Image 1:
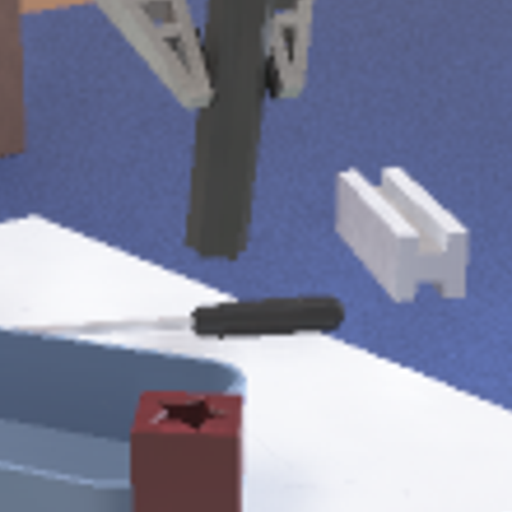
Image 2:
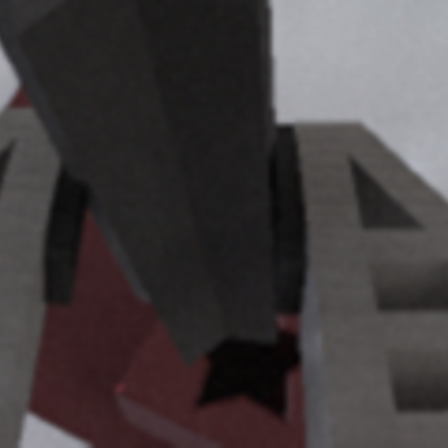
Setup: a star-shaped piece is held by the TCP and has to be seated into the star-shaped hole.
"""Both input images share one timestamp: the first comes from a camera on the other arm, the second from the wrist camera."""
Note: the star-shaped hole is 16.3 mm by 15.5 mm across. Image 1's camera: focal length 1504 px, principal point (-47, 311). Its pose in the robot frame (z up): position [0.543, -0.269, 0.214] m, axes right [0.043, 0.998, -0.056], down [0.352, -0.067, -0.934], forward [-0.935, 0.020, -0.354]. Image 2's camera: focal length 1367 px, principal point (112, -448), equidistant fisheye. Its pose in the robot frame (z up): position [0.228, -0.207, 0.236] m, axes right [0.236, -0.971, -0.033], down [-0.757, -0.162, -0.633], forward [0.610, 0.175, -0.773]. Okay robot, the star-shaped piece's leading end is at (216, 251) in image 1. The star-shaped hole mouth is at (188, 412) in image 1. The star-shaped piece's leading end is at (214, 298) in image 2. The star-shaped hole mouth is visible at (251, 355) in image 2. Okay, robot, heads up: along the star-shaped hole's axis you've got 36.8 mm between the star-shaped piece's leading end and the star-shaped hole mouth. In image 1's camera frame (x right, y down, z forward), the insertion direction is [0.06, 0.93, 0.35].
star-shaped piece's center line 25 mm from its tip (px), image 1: (228, 135)
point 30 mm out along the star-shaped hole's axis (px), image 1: (188, 282)
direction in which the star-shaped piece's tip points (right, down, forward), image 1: [-0.04, 0.93, 0.37]
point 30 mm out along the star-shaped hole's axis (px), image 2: (271, 324)
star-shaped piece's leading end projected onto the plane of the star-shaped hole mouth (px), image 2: (203, 341)
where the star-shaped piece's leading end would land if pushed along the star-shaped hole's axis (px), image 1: (215, 411)
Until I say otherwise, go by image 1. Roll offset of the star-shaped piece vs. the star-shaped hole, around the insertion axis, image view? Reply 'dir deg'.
ccw 24.9
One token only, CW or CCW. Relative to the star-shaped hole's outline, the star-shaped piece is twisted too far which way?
CCW
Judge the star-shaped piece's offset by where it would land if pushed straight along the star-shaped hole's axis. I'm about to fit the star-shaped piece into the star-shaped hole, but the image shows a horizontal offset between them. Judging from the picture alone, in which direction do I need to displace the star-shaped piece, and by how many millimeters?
Left, 5.7 mm.
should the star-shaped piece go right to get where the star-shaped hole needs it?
no
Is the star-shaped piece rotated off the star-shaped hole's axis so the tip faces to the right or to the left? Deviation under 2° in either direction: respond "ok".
left
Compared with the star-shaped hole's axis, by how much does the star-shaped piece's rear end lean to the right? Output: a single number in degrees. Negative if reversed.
5.3
